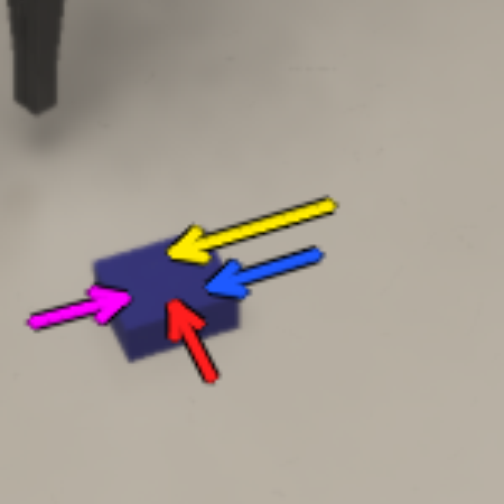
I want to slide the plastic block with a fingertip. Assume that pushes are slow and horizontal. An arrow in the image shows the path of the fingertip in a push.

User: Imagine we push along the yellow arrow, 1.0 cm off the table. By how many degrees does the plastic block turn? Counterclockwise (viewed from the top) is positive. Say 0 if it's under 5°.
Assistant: 25
